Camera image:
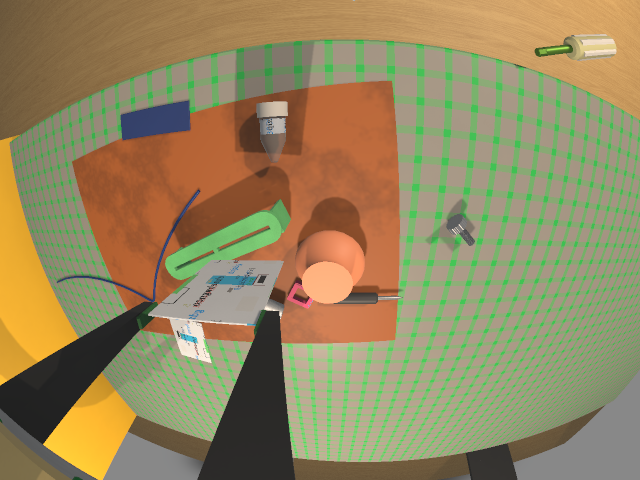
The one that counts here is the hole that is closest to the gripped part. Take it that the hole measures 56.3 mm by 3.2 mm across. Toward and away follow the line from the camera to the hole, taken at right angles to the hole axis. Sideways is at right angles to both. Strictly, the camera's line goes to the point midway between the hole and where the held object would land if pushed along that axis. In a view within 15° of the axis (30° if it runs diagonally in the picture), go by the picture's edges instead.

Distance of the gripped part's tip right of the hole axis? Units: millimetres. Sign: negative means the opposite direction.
13.1
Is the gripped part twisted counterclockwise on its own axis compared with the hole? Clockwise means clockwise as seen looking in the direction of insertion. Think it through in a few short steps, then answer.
Across its leading end, its midline runs from x=213, y=260 to x=281, y=261
Matched to the hole, that would run from x=217, y=273 to x=278, y=246
So it's rolled about 24° clockwise
Final answer: No
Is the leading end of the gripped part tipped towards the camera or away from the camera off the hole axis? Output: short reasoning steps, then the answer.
Leading end at x=246, y=260
50 mm back along its center line: x=223, y=288
If it were straight, that would be at x=219, y=304
The difference has a component of 13.7 px towards the camera
At about 1.24 px/mm, that's 13.7 / 1.24 = 11.0 mm
Its rear end leans asin(11.0 / 50) = 13° that way, so its leading end points away from the camera
Final answer: Away
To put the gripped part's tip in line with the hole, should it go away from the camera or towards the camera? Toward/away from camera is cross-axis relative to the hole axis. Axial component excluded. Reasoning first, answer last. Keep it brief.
Leading end at x=246, y=260, hole at x=241, y=239
Gap along the axis ≈ 38.0 mm
Pushed straight in, it lands at x=261, y=238
Its miss has a component of 12.6 px towards the camera
Scale that way ≈ 1.01 px/mm
Offset = 12.6 / 1.01 = 12.5 mm
Final answer: Away
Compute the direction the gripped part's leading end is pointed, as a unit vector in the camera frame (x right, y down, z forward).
[0.00, -0.23, 0.97]
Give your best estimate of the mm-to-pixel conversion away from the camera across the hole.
1.0
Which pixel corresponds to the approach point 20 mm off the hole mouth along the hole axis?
x=232, y=249
